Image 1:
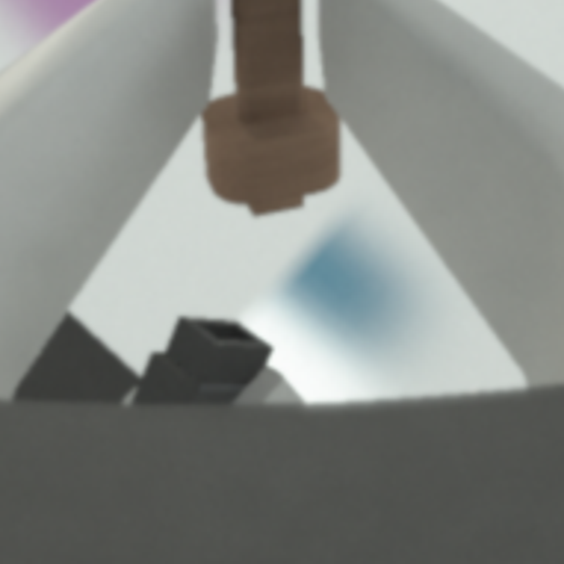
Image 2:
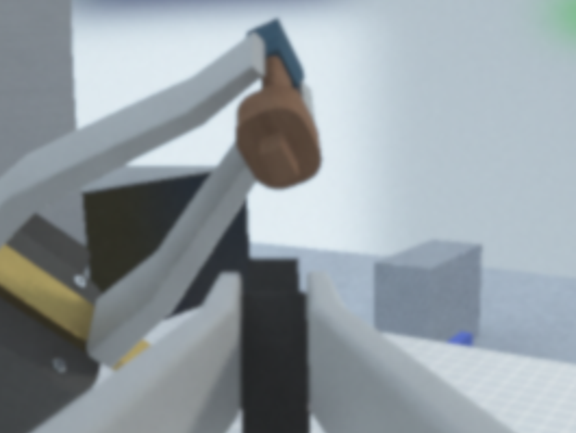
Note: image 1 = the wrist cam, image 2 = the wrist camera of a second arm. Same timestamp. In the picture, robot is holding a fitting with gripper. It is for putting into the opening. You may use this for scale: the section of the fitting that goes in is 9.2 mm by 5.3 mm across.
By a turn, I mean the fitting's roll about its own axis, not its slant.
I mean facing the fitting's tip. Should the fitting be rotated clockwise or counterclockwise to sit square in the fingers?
Counterclockwise
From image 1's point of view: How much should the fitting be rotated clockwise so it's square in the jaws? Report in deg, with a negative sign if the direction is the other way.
+17
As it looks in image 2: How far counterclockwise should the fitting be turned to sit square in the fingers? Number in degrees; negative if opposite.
+17
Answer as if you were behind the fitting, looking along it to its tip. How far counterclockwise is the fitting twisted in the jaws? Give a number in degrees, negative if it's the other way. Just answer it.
+17
